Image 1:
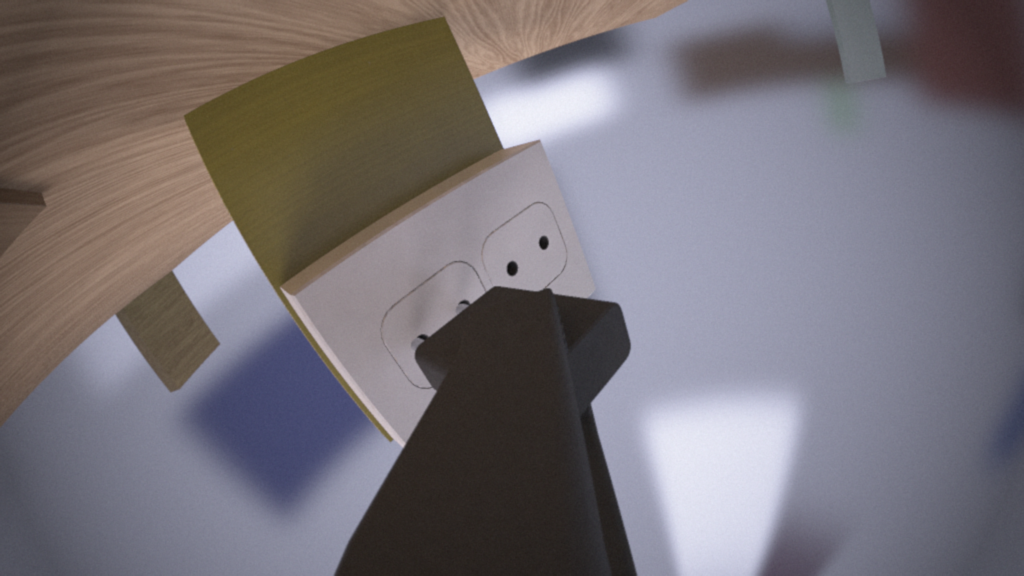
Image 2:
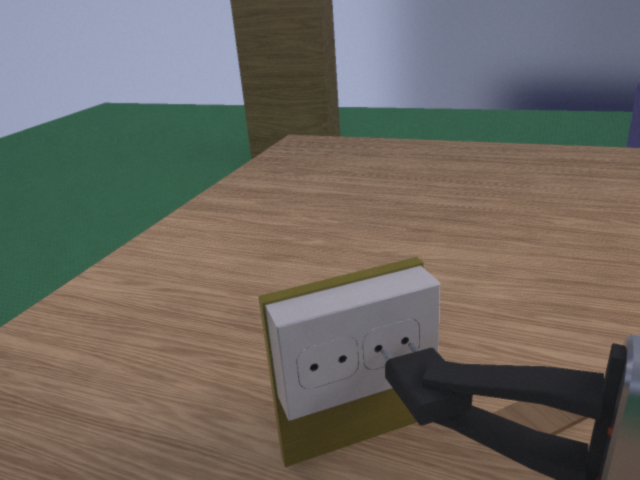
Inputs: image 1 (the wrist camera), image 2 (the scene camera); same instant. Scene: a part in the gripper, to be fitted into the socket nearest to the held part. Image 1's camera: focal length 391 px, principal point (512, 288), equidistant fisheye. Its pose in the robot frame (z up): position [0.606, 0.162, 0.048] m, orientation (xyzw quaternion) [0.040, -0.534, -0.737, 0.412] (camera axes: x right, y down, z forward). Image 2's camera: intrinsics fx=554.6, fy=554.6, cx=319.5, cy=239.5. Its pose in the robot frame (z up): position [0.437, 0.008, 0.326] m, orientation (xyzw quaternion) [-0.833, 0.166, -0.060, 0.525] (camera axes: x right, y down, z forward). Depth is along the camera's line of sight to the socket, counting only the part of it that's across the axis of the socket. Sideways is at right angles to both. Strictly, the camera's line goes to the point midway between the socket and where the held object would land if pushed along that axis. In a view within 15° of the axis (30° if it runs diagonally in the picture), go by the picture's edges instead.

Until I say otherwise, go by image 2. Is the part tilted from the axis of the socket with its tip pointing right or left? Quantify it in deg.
0°
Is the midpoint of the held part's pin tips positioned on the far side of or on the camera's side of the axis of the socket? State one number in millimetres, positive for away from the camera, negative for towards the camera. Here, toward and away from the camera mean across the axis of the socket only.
+3
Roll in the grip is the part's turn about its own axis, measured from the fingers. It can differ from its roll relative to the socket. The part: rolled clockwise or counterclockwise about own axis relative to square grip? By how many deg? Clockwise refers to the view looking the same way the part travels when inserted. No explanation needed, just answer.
0°
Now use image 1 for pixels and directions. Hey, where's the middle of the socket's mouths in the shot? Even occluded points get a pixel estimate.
(443, 325)
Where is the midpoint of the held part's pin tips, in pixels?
(438, 326)
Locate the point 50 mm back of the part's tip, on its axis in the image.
(553, 364)
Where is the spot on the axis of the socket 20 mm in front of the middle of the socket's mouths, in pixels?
(479, 336)
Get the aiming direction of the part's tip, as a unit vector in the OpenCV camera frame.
[-0.65, -0.09, 0.75]
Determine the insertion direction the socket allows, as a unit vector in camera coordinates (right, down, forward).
[-0.65, -0.09, 0.75]
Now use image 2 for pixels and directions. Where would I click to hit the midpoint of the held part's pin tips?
(397, 347)
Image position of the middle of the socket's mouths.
(391, 344)
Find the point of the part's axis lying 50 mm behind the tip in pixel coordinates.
(437, 397)
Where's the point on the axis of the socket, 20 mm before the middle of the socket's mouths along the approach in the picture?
(406, 362)
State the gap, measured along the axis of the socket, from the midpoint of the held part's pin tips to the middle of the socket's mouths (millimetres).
2 mm
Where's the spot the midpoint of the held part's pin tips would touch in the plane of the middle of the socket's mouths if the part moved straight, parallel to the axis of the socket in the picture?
(395, 345)
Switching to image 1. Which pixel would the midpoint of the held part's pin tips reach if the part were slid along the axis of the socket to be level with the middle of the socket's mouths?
(435, 325)
